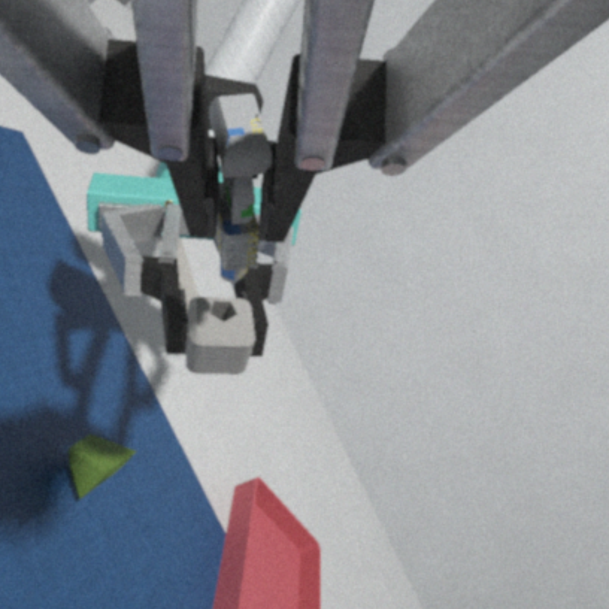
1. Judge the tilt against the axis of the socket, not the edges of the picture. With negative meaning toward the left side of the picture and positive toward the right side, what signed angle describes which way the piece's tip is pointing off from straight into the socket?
+5.3°
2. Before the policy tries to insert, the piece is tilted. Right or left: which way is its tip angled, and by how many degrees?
Right, 5.3 degrees
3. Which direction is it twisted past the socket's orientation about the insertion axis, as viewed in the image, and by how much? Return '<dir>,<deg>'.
counterclockwise,7.7
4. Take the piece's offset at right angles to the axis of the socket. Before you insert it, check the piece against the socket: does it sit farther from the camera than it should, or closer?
Closer
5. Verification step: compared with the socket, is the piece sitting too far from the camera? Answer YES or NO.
NO
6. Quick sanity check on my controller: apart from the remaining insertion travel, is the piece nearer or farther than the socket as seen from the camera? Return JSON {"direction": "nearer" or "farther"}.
{"direction": "nearer"}
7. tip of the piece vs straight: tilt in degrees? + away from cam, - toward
+10.6°
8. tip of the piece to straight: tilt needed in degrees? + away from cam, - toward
-10.6°
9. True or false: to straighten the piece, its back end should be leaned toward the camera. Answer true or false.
false
